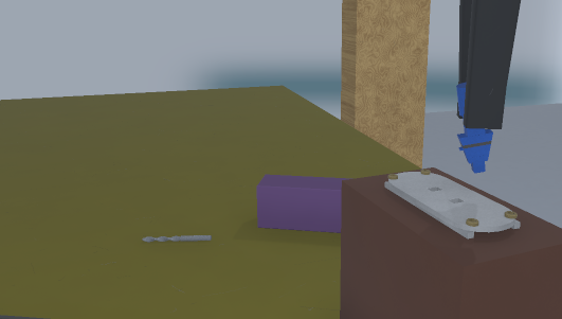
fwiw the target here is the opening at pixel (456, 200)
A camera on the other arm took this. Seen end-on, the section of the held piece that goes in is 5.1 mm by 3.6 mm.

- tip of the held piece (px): (478, 171)
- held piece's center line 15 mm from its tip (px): (475, 139)
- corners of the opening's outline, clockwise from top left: (447, 199), (458, 198), (464, 201), (453, 203)
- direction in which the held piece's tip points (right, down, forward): [0.19, 0.94, 0.30]
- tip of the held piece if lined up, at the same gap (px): (458, 174)
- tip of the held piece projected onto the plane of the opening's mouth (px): (476, 196)
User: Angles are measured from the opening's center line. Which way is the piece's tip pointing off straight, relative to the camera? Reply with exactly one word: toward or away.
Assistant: away
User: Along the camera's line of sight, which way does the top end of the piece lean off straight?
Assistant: Toward the camera
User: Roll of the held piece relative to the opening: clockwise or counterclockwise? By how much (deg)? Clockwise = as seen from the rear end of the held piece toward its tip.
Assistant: Hard to tell from this view: probably between 48.0 deg clockwise and 7.0 deg clockwise. I'd look again from closer, or from another side.
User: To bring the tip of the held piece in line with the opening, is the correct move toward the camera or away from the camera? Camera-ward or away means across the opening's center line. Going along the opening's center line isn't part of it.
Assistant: toward
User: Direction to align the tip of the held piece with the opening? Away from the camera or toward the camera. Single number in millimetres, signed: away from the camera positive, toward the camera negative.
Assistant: -7
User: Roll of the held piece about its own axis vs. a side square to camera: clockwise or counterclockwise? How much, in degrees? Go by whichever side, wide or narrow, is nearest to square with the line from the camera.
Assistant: Unclear from this view: somewhere between 1.0 deg clockwise and 40.0 deg counterclockwise. I'd look again from closer, or from another side.
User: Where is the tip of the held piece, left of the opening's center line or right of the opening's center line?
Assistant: right
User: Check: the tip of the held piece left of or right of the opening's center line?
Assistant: right
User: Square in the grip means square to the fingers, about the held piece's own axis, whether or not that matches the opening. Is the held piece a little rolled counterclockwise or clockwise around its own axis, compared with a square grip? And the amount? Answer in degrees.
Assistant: Unclear from this view: somewhere between 15.0 deg clockwise and 26.0 deg counterclockwise. I'd look again from closer, or from another side.
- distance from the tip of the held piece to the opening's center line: 11 mm
